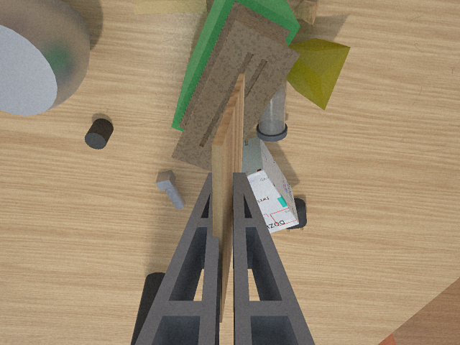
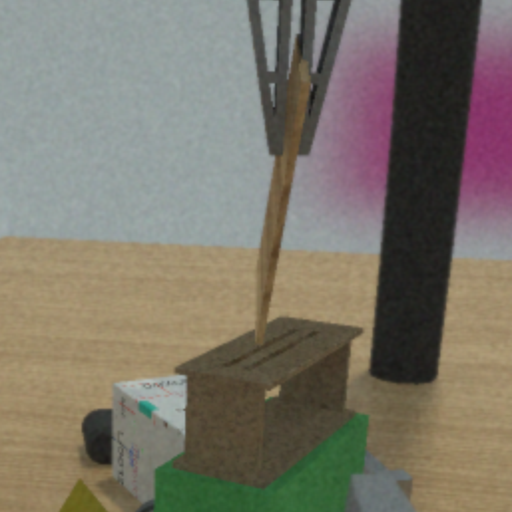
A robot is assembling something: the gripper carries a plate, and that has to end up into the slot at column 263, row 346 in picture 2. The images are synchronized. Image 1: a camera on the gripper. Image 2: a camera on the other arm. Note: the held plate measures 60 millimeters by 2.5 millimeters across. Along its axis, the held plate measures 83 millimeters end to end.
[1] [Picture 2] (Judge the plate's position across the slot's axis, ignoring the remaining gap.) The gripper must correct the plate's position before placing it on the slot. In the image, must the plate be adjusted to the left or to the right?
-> To the right
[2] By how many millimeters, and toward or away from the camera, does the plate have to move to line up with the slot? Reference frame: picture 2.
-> 5.5 mm toward the camera.
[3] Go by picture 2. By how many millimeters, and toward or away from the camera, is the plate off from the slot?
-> 5.5 mm away from the camera.
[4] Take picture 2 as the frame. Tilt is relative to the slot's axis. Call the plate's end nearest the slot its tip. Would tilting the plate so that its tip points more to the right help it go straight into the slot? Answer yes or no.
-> yes
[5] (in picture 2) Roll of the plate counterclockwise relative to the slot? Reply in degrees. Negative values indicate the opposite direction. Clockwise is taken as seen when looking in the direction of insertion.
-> +26.0
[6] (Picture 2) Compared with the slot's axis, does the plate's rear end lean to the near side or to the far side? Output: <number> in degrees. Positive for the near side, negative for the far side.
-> +13.6
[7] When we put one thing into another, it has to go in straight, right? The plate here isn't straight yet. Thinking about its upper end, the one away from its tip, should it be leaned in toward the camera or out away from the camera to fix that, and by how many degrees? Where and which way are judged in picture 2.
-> Out away from the camera, 13.6 degrees.
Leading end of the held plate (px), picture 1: x=240, y=134
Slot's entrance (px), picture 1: x=235, y=110
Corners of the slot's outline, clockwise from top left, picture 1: x=262, y=58, x=267, y=61, x=214, y=151, x=210, y=150
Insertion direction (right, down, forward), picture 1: [0.00, -0.66, 0.75]
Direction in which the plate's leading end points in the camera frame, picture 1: [0.10, -0.46, 0.88]
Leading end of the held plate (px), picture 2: x=259, y=303
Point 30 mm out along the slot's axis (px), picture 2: x=268, y=260
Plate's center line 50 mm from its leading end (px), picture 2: x=283, y=163
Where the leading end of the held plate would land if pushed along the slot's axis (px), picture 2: x=257, y=341
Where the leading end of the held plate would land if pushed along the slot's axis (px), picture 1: x=239, y=119
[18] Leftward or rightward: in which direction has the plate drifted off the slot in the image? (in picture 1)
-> Rightward
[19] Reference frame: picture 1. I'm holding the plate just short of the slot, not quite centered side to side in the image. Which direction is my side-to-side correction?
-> Leftward.
